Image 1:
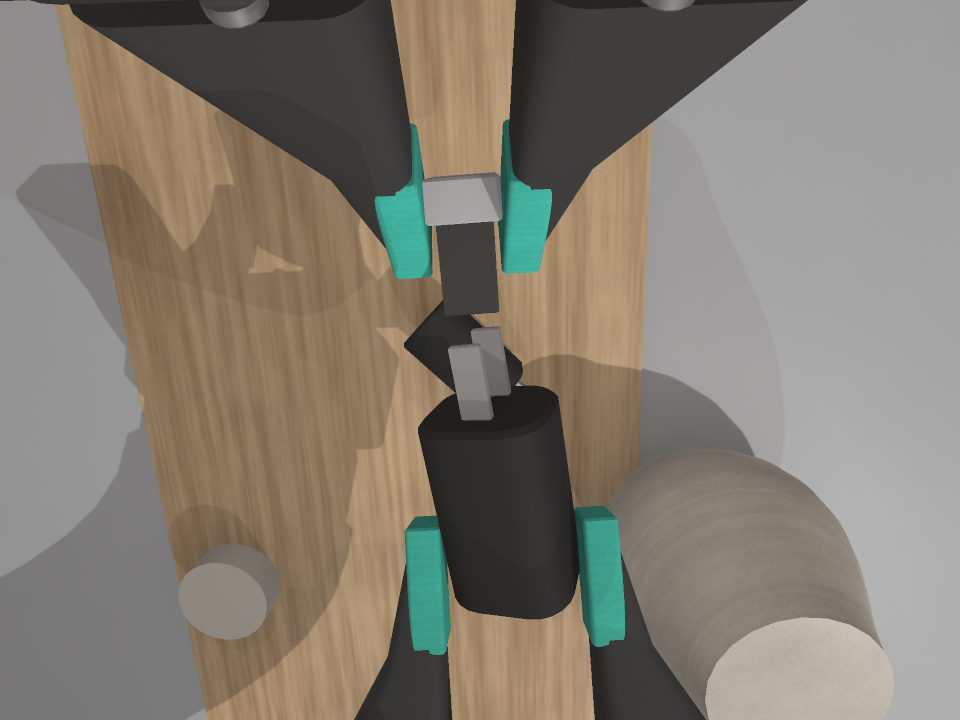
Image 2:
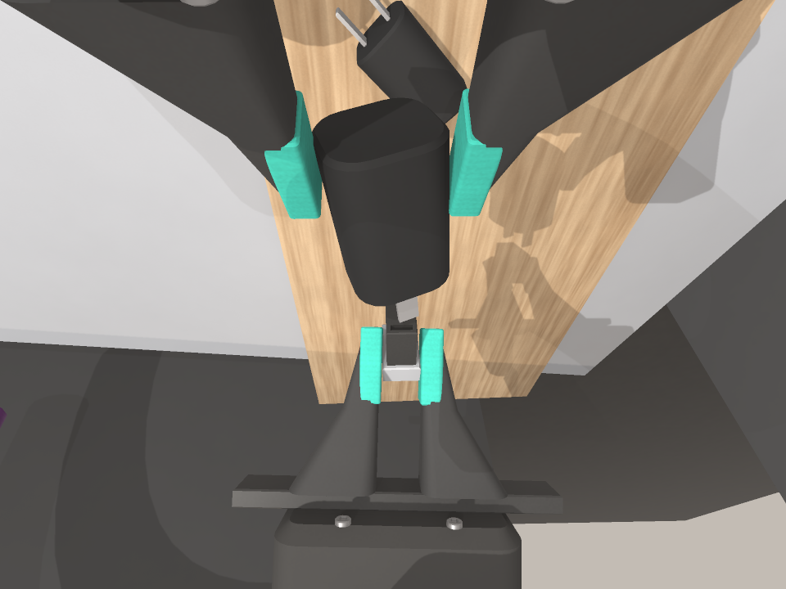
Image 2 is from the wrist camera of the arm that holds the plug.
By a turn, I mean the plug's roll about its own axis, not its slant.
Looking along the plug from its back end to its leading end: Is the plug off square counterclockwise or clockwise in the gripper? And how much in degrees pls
Counterclockwise, 18.9°

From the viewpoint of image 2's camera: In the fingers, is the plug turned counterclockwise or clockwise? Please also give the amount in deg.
Counterclockwise, 18.9°

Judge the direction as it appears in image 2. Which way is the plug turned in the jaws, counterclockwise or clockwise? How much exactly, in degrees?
Counterclockwise, 18.9°

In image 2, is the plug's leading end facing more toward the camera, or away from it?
Away
